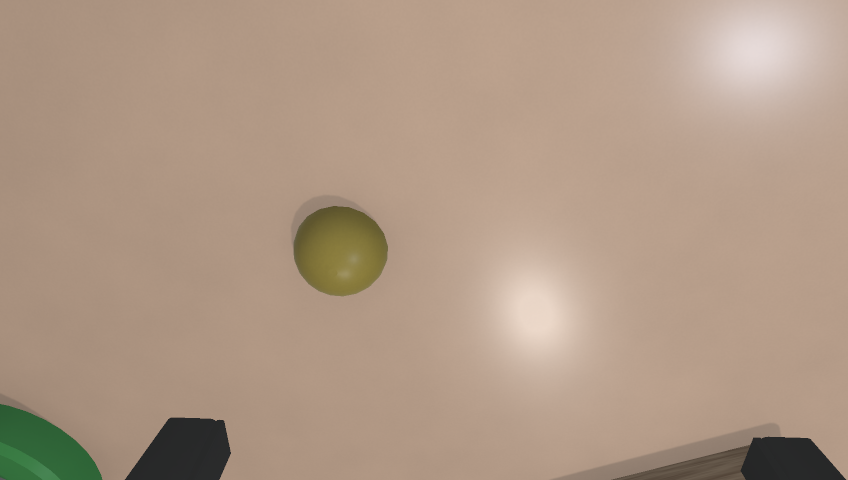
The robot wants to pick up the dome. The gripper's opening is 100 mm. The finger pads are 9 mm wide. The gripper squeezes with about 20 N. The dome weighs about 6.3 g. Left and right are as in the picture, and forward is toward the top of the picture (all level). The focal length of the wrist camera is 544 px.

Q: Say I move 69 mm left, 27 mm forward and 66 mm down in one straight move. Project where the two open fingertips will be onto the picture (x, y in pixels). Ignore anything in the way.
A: (56, 181) and (406, 189)

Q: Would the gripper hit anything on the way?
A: No.

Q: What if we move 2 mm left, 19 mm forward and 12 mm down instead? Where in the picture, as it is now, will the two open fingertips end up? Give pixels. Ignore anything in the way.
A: (222, 317) and (728, 331)

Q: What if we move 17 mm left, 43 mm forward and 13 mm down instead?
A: (123, 207) and (676, 220)
